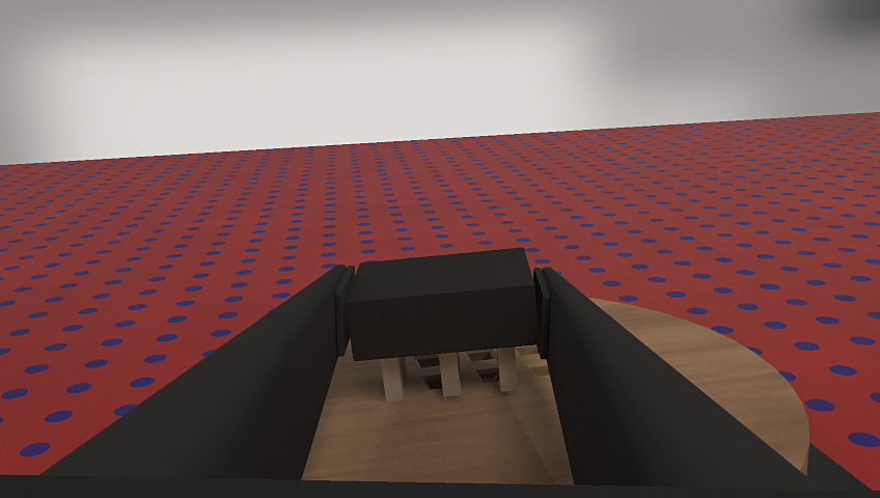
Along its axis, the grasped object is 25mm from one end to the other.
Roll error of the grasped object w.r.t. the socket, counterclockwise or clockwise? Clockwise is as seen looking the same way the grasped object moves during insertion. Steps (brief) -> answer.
Across its lower end, its midline runs from (389, 385) to (515, 373)
Matched to the socket, that would run from (389, 391) to (513, 368)
So it's rolled about 12° clockwise
Answer: Clockwise
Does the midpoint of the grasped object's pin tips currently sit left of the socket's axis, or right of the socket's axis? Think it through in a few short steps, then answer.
Lower end at (452, 379), socket at (487, 364)
Gap along the axis ≈ 1.1 mm
Pushed straight in, it lands at (452, 384)
Its miss has a component of 35.4 px left
Scale that way ≈ 4.48 px/mm
Offset = 35.4 / 4.48 = 7.9 mm
Answer: Left
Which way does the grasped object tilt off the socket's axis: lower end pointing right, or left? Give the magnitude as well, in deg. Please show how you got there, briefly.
Lower end at (452, 379)
20 mm back along its center line: (442, 293)
If it were straight, that would be at (448, 292)
The difference has a component of 5.9 px left
At about 4.75 px/mm, that's 5.9 / 4.75 = 1.2 mm
Its top leans asin(1.2 / 20) = 3° that way, so its lower end points right
Answer: Right, 3°
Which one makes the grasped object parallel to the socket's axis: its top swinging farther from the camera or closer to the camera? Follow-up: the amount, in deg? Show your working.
If it were straight, the grasped object would be seen about 65° from end-on
It's seen about 64° from end-on
Its top leans 65 - 64 = 1° closer to the camera, so its lower end points farther from the camera
Answer: Farther, 1°
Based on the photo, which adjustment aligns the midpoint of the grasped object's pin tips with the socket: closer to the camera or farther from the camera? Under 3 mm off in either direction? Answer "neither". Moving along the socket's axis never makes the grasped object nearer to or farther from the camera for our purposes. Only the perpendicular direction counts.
Farther
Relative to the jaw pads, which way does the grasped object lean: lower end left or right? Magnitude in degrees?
Right, 6°
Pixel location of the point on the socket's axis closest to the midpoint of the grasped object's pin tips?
(487, 359)
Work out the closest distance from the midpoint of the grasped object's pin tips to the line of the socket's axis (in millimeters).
12.9 mm
